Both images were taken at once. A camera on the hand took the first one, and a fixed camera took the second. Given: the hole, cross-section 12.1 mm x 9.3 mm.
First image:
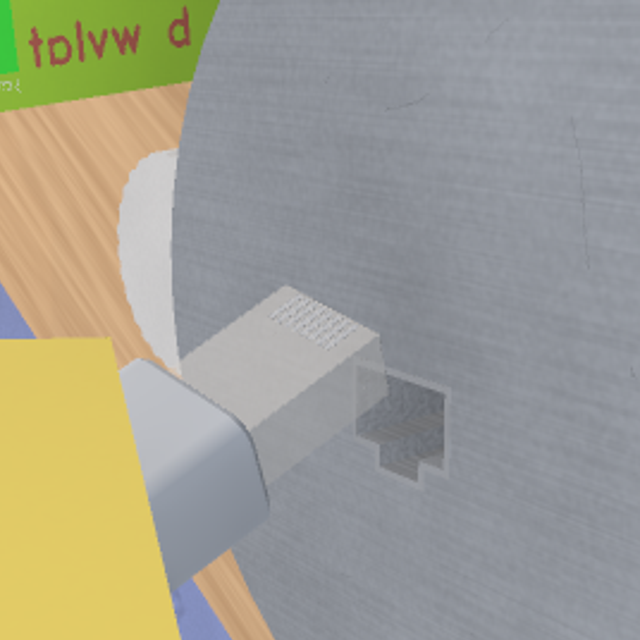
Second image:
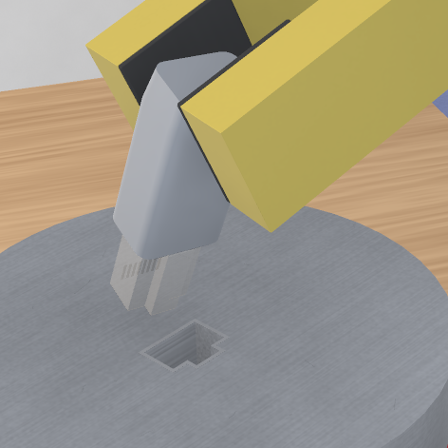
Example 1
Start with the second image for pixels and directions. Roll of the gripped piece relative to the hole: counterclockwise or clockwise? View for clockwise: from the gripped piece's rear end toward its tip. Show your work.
Across its tip, its midline runs from (118, 297) to (176, 281)
Matched to the hole, that would run from (122, 303) to (172, 276)
So it's rolled about 13° clockwise
=> clockwise
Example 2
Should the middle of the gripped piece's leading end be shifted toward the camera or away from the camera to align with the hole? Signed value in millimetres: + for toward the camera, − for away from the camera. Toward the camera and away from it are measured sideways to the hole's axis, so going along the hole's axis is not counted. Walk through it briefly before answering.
The second image: tip at (147, 289), hole at (184, 344)
The first image: tip at (338, 337), hole at (399, 415)
Let g be the gap along the axis, d the offset away from the second image's camera, and s the offset to the right in the second image
s ≈ -5.6 mm
In the second image it looks 9.9 mm out along the axis: 0.82 g + 0.58 d + 0.01 s = 9.9
In the first image it looks 3.1 mm out along the axis: 0.8 g - 0.55 d - 0.25 s = 3.1
Solving: g = 7.1 mm, d = 7.2 mm
=> 7.2
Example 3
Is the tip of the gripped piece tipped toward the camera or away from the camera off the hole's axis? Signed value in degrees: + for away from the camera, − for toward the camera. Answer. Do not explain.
15
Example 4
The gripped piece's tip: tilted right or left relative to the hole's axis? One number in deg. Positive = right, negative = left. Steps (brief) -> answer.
Tip at (147, 289)
30 mm back along its center line: (185, 161)
If it were straight, that would be at (135, 131)
The difference has a component of 47.2 px right
At about 6.35 px/mm, that's 47.2 / 6.35 = 7.4 mm
Its rear end leans asin(7.4 / 30) = 14° that way, so its tip points left
=> -14
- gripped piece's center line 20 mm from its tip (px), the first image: (160, 468)
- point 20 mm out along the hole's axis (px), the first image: (214, 469)
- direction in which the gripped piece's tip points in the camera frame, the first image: [0.78, -0.58, 0.21]
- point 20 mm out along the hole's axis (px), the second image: (178, 244)
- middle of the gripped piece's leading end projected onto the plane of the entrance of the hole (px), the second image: (150, 323)
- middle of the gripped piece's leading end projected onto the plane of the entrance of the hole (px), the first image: (403, 320)
